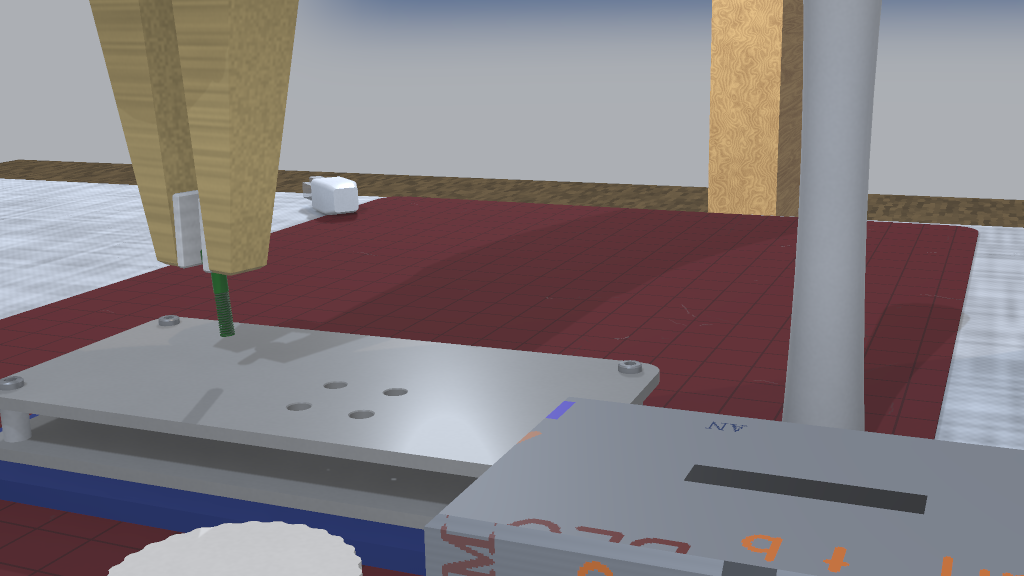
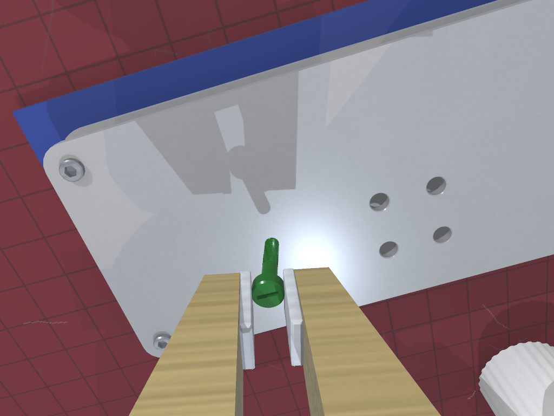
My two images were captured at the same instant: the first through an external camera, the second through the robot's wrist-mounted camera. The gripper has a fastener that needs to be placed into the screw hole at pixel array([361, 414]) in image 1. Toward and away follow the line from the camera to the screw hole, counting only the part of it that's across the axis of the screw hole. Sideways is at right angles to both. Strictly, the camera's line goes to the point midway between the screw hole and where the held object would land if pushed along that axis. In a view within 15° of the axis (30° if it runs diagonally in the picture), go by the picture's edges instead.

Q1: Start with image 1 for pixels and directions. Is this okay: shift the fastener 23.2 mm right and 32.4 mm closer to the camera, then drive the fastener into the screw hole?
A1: No. Tilt the fastener's rear end 4 degrees right and 4 degrees closer to the camera, pivoting on its tip. Then make that move, and push it straight in.
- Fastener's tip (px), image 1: [227, 335]
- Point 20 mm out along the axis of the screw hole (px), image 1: [355, 303]
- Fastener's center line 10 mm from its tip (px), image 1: [220, 285]
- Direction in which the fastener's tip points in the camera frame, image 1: [0.10, 0.98, 0.18]
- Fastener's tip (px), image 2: [272, 243]
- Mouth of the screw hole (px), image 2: [442, 235]
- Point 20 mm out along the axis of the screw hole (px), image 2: [487, 287]
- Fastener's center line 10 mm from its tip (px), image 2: [269, 271]
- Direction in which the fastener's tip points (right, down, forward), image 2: [0.03, -0.43, 0.90]
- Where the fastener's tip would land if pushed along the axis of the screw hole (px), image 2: [270, 227]
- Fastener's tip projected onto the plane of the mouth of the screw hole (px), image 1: [230, 369]
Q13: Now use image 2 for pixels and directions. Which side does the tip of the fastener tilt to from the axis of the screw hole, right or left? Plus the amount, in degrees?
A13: 5 degrees right
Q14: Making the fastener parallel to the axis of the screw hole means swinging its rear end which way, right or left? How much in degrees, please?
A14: 5 degrees right
